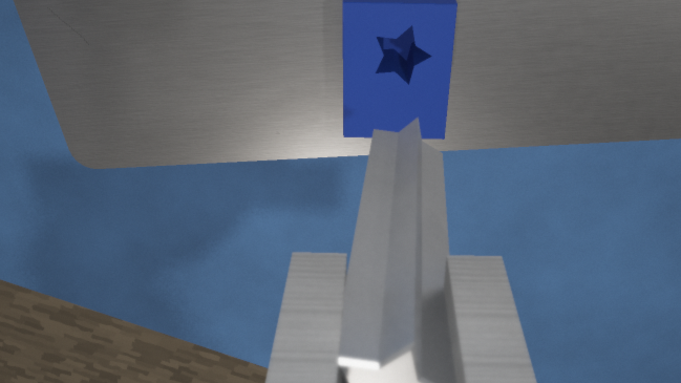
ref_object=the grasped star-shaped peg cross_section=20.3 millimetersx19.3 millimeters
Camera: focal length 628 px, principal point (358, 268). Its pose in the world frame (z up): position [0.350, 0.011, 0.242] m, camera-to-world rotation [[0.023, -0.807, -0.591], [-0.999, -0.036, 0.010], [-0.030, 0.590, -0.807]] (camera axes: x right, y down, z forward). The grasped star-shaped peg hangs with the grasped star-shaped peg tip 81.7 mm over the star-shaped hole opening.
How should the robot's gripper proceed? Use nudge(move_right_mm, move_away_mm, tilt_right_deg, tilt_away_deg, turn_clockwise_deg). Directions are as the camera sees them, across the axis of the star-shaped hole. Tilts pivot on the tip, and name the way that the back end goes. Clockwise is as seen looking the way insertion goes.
nudge(1.1, -0.7, 3, 3, 0)
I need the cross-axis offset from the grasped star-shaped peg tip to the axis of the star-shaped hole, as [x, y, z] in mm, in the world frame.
[0.8, -1.0, 0.0]
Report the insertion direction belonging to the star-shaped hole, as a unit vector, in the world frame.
[0.00, 0.00, -1.00]
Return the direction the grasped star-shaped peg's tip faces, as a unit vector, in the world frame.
[-0.05, -0.06, -1.00]
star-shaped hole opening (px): (400, 55)
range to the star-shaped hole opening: 25.5 cm
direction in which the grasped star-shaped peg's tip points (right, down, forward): [0.08, -0.54, 0.84]
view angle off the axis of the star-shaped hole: 17.5°
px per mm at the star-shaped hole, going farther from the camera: 2.6
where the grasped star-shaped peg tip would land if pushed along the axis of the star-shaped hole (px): (398, 57)
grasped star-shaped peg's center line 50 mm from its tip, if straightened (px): (410, 252)
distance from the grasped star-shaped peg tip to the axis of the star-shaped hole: 1 mm
